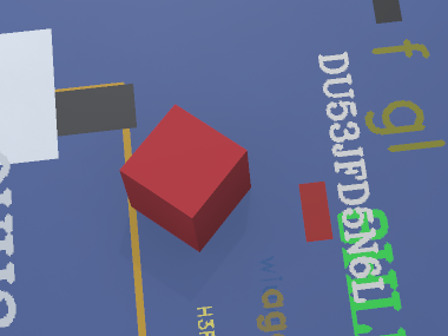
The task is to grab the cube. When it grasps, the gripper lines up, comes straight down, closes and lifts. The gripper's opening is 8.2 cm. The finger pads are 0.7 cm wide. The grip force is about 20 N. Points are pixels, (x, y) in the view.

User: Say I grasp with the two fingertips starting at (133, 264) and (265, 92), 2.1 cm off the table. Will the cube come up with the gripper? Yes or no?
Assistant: Yes
